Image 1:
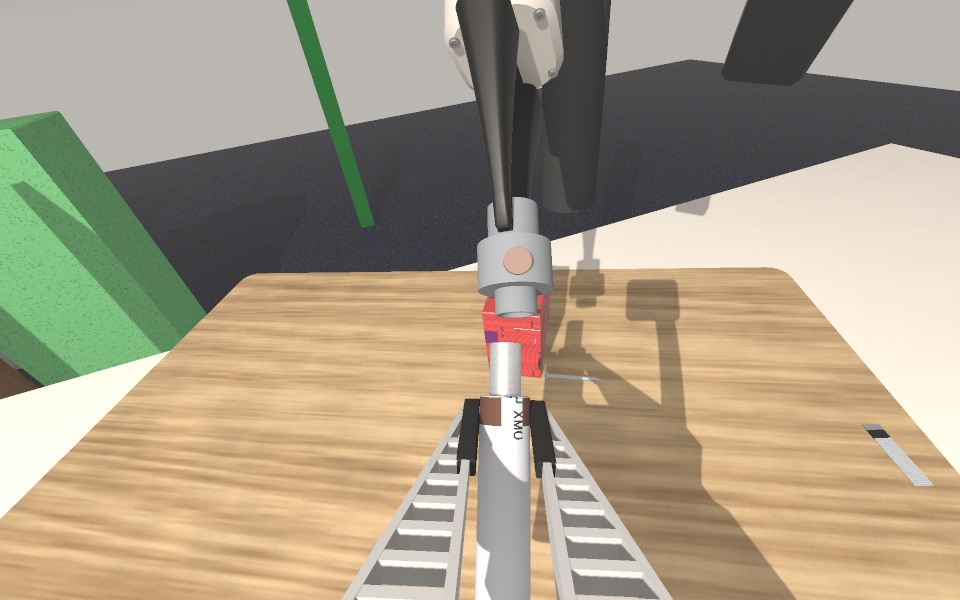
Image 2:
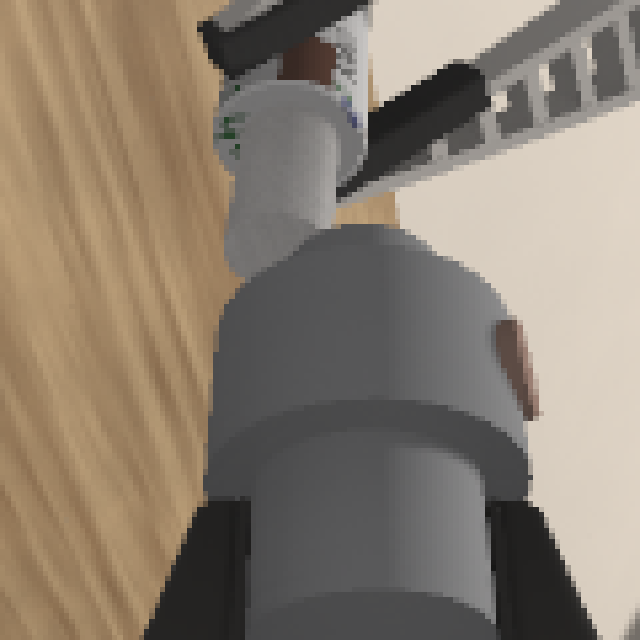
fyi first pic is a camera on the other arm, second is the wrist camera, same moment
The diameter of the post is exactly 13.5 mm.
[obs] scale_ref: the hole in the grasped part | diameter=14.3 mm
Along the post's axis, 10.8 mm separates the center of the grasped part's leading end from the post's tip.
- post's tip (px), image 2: (277, 252)
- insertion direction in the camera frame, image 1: [-0.03, 0.98, -0.22]
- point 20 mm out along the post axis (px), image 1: (506, 299)
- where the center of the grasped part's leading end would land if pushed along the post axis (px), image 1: (516, 341)
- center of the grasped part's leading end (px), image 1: (516, 315)
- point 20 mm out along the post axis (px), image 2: (265, 372)
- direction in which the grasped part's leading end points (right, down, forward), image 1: [0.02, 0.98, -0.19]
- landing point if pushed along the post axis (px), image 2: (363, 212)
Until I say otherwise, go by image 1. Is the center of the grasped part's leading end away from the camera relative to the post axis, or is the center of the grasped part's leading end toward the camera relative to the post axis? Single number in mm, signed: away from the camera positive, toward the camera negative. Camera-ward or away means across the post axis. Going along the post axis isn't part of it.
-11.9
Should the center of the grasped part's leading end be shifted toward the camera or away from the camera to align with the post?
away
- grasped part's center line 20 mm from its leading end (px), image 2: (365, 412)
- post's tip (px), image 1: (505, 344)
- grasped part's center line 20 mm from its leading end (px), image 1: (514, 268)
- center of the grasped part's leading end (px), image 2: (362, 275)
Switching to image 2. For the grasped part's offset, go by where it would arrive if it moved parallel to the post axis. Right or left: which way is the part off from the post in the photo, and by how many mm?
Right, 10.1 mm
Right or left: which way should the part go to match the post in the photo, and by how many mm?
Left, 10.1 mm
